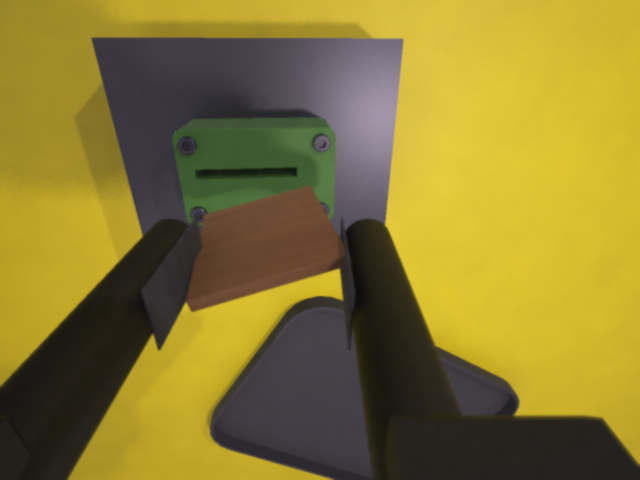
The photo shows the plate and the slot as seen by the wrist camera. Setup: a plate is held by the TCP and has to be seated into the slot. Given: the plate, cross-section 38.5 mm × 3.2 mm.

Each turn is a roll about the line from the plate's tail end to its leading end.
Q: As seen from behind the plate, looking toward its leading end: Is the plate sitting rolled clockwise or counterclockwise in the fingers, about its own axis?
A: Counterclockwise
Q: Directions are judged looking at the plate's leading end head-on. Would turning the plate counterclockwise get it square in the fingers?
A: Yes
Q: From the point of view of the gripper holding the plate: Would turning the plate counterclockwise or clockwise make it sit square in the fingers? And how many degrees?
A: 12° clockwise
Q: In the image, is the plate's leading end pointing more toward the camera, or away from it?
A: Away
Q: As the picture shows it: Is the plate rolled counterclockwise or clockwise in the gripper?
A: Counterclockwise
